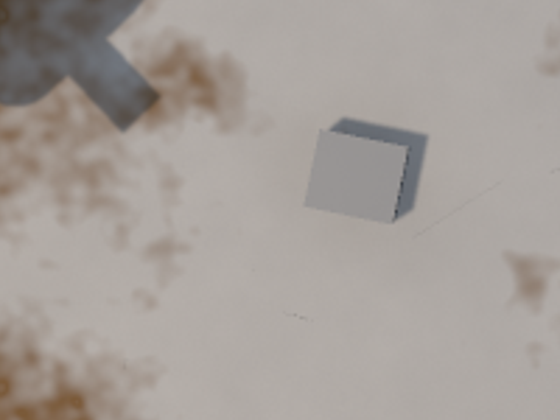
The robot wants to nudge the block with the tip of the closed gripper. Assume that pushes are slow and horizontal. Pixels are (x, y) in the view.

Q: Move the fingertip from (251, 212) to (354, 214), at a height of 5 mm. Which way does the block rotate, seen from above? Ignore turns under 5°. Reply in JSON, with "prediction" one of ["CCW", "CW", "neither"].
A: {"prediction": "CCW"}

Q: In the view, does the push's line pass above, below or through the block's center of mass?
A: Below it

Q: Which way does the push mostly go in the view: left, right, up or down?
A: right
